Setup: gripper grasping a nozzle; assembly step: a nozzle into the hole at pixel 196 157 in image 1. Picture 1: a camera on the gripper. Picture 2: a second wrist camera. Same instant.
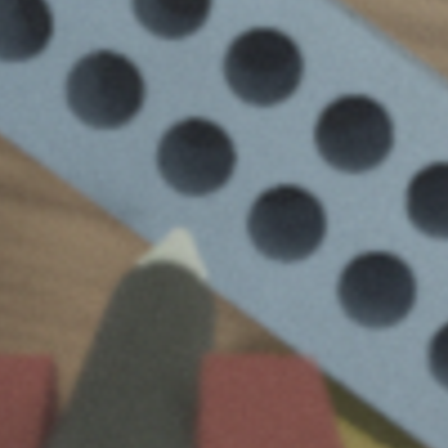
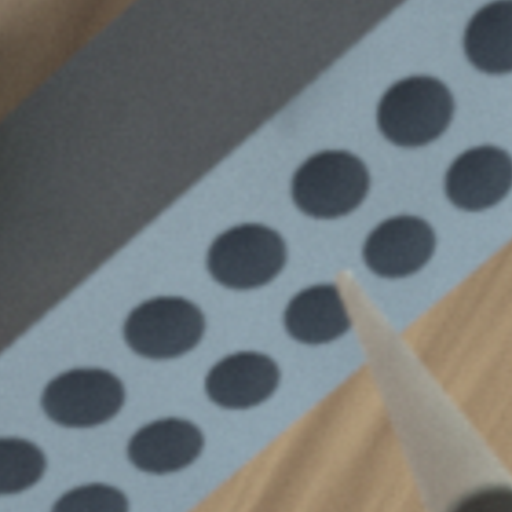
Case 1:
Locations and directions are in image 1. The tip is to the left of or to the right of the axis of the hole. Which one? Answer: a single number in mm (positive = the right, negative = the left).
-0.7
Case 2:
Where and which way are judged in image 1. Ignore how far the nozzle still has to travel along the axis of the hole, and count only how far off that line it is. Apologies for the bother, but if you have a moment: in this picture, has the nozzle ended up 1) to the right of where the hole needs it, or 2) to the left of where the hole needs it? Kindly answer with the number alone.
2
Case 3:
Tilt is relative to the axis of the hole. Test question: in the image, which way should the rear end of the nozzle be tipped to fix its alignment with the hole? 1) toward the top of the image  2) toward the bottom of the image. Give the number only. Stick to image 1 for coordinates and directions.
2
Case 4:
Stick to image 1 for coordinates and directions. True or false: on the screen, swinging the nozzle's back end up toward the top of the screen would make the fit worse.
True
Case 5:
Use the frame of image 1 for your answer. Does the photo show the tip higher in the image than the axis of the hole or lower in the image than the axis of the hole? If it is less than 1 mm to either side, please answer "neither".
Lower
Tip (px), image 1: (181, 236)
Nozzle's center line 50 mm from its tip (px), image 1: (152, 352)
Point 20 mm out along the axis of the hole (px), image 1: (188, 188)
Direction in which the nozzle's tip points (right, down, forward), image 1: [0.02, -0.06, 1.00]
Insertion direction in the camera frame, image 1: [0.02, -0.09, 1.00]
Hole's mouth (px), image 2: (330, 185)
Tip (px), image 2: (342, 277)
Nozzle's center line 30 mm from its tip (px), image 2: (456, 473)
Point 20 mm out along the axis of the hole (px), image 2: (389, 289)
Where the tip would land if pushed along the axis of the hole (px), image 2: (288, 175)
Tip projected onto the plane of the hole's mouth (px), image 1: (189, 201)
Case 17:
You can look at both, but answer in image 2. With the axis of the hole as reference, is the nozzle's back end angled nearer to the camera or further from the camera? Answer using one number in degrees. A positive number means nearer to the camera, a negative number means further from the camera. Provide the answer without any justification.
-1
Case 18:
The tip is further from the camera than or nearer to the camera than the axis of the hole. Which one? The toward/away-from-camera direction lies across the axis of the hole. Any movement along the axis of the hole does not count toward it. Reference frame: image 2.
Nearer
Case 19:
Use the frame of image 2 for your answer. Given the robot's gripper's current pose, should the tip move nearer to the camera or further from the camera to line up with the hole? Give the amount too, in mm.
Further, 3.6 mm
